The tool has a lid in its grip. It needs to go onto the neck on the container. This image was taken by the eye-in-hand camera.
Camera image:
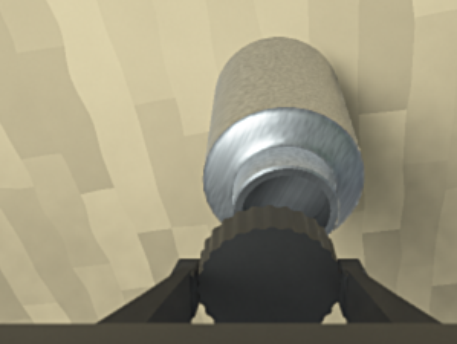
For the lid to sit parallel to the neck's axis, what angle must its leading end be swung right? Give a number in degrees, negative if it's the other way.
2
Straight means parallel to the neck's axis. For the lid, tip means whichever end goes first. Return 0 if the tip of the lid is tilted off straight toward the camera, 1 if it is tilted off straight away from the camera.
1
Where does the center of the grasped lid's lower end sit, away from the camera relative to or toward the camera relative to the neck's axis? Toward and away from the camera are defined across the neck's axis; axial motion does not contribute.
away
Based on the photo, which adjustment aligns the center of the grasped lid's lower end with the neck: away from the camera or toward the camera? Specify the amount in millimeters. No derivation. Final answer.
toward, 3.9 mm
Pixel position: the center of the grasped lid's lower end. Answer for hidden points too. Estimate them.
[268, 265]
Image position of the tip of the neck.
[286, 214]
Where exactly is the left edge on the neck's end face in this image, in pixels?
[234, 217]
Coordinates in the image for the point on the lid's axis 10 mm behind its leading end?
[269, 285]
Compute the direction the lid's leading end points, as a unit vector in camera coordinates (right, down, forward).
[-0.04, -0.59, 0.81]
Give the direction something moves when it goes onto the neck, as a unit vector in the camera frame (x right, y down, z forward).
[-0.02, -0.66, 0.75]
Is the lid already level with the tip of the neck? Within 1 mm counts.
no
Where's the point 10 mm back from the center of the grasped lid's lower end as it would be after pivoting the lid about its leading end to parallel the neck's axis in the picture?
[268, 287]
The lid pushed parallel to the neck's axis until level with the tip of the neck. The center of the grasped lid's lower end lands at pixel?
[266, 224]
